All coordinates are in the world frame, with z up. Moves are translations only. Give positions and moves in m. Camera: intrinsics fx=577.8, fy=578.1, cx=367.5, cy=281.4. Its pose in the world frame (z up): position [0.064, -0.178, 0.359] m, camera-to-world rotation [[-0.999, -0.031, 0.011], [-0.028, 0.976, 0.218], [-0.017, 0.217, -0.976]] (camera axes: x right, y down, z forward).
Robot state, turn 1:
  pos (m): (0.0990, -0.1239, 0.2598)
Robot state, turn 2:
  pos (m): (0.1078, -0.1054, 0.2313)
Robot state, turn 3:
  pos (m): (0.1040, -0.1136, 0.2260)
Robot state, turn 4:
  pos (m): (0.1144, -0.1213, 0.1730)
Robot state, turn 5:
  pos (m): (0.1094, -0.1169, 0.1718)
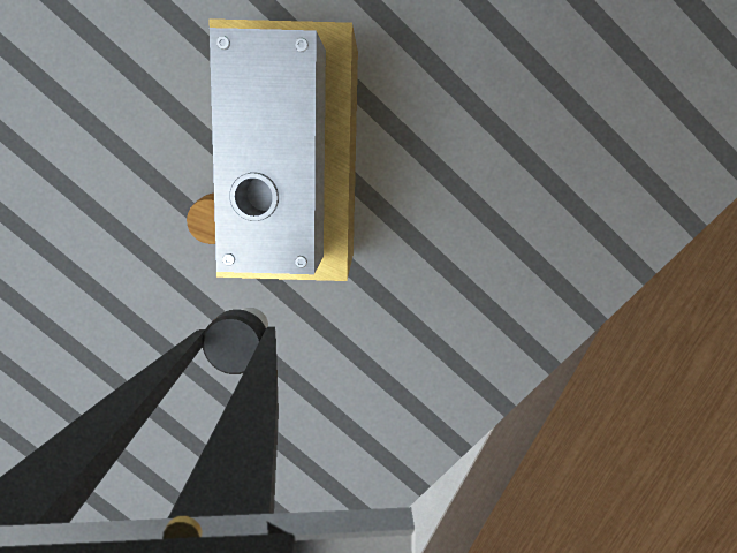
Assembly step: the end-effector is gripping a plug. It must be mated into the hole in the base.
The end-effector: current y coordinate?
-0.1169 m

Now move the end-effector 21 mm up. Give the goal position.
(0.1094, -0.1169, 0.1928)

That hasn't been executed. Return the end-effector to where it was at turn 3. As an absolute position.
(0.1040, -0.1136, 0.2260)

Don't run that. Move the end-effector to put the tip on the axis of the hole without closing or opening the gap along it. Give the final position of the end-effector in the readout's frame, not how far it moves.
(0.1150, -0.1604, 0.1718)
